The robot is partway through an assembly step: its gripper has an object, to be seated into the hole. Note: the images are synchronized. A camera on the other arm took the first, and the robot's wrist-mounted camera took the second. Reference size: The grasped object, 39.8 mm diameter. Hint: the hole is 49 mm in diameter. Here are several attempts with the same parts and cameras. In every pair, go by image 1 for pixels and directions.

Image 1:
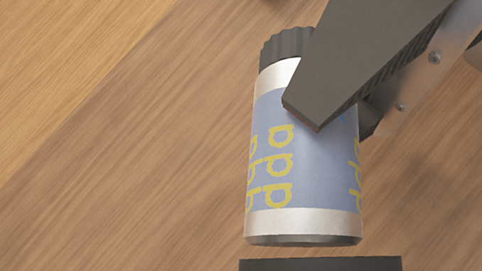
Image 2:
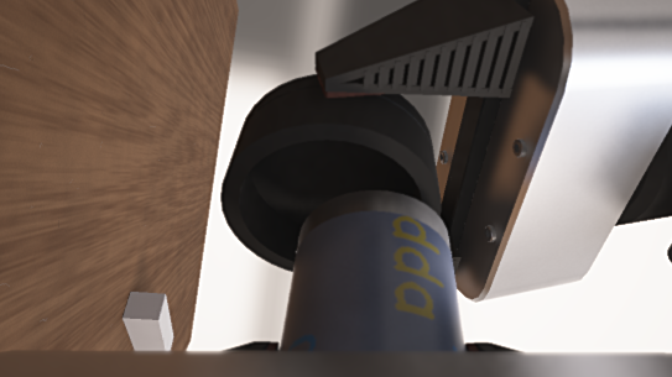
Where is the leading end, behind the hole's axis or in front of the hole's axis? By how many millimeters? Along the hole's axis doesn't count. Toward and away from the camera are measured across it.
in front, 12 mm
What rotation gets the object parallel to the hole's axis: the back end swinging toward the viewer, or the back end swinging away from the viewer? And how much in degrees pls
toward, 1°
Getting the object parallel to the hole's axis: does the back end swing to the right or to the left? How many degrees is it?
left, 1°

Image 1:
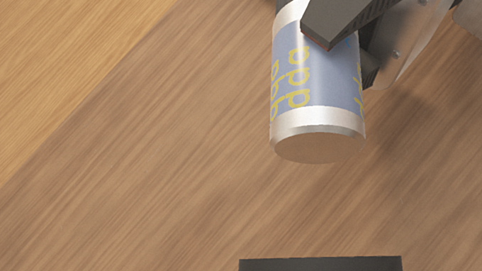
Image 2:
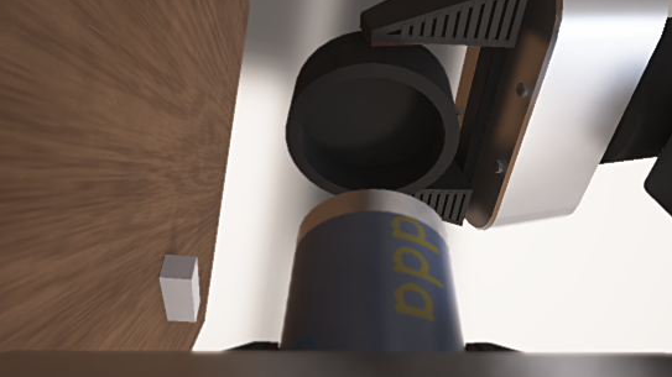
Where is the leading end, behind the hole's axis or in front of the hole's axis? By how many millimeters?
0 mm
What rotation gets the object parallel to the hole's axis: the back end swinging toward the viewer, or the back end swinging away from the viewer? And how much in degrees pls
0°
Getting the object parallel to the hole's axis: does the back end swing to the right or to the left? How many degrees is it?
0°

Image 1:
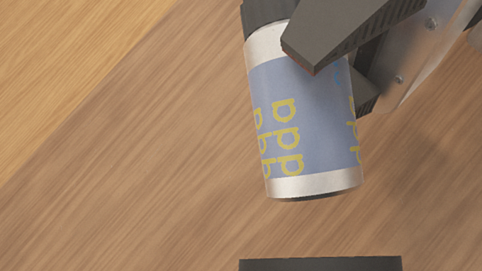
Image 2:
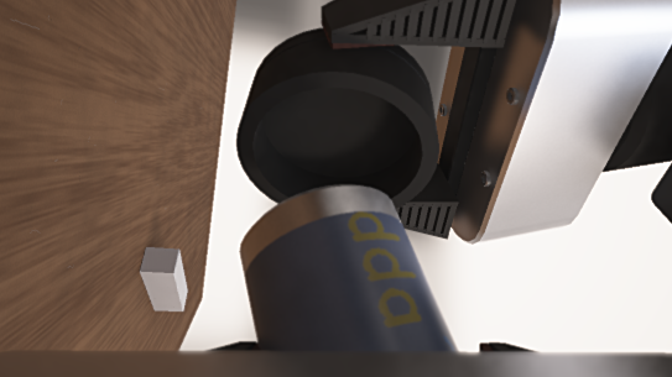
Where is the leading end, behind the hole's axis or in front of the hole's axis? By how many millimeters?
behind, 4 mm
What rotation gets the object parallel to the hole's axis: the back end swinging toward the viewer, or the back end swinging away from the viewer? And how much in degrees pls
away, 21°
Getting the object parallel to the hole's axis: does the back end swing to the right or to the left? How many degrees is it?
right, 7°

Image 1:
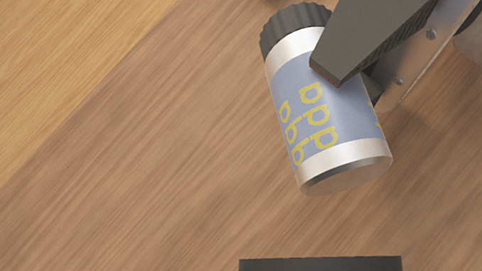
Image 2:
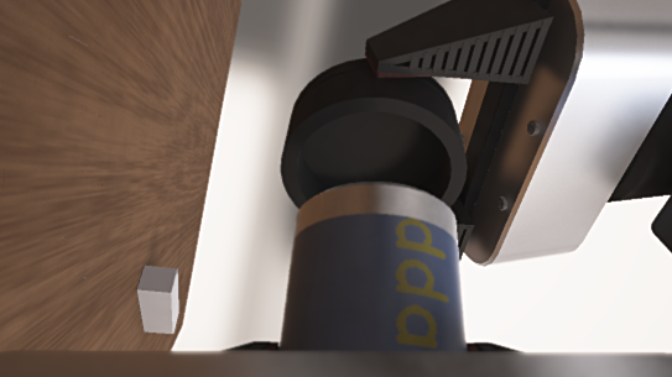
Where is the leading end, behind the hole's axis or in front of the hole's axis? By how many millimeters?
behind, 2 mm
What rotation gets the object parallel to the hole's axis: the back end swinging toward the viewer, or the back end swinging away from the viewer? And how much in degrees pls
away, 2°
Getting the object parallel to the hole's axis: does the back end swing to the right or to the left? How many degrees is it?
right, 16°

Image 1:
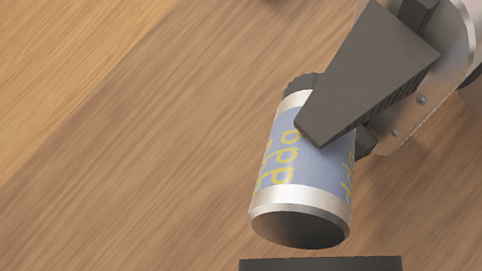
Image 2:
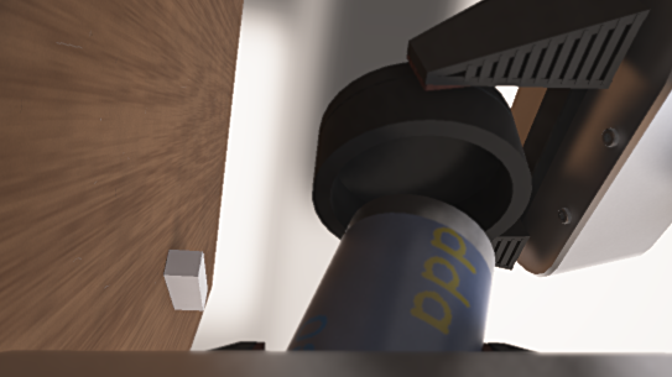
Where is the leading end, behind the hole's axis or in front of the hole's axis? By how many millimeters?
0 mm
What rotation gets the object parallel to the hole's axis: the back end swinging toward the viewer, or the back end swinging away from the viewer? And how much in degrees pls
toward, 18°
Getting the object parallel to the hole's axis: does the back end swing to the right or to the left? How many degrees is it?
left, 8°
